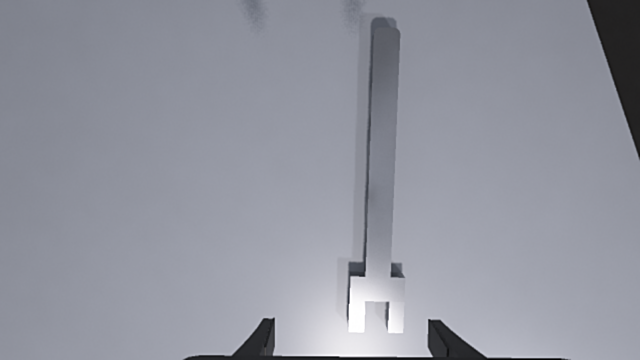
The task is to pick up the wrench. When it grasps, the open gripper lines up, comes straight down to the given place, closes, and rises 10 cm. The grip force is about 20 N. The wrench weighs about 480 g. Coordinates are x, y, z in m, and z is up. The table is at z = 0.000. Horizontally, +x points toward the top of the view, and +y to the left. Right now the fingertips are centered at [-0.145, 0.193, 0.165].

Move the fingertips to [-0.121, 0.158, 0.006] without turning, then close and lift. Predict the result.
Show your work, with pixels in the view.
Open fingertips: [346, 199] and [414, 199]
Their height above the table: 0.006 m
Way in: clear.
The fingers overlap it by 0.006 m from their tips.
Width at the pads: 0.019 m
Once gripped, the pads press on it head-on.
Weight: about 480 g
Center of mass: [379, 198], 0.000 m horizontally from the middle of where it's gripped
The pads can hold that.
Answer: It's held firmly, and lifts cleanly.

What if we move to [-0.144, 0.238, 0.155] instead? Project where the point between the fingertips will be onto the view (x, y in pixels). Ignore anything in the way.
[229, 316]
